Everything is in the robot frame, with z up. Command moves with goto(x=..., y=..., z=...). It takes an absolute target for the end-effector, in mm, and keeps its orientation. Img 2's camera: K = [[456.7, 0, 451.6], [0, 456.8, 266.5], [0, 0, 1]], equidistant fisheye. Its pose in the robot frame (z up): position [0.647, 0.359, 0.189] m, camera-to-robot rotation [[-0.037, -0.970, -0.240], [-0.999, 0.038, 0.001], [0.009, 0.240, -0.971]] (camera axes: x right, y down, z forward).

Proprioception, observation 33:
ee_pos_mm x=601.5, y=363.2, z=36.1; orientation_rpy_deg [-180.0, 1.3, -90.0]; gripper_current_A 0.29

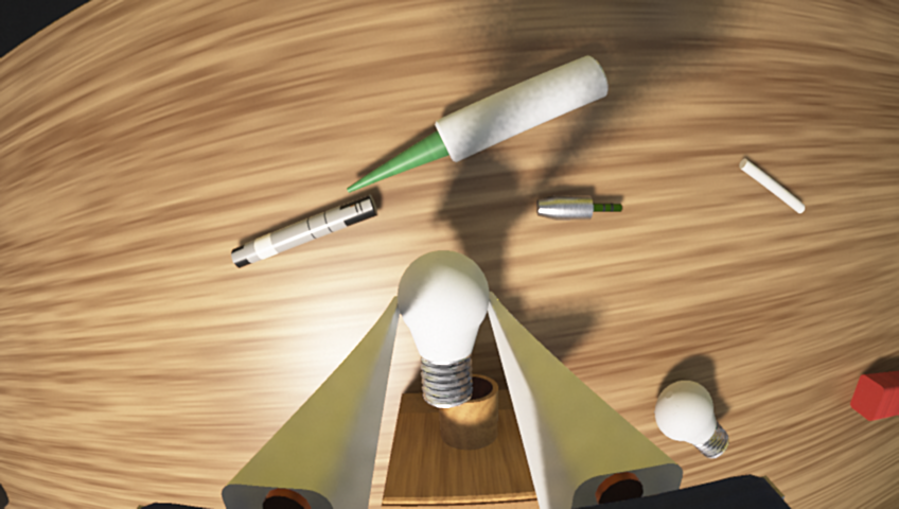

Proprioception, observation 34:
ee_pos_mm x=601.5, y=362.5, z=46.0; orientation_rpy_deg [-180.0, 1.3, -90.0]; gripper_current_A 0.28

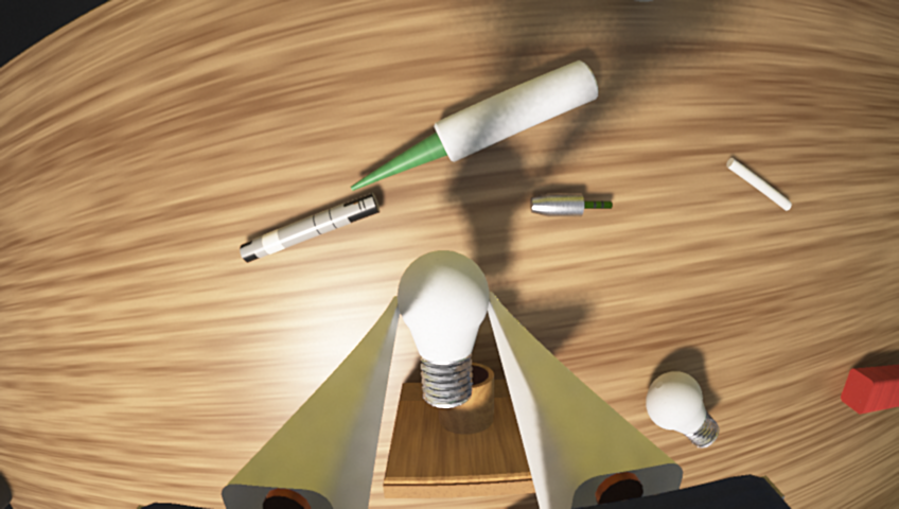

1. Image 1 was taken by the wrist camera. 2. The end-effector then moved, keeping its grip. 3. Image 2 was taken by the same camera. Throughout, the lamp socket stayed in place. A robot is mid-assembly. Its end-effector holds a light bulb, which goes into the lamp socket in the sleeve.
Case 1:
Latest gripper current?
0.28 A
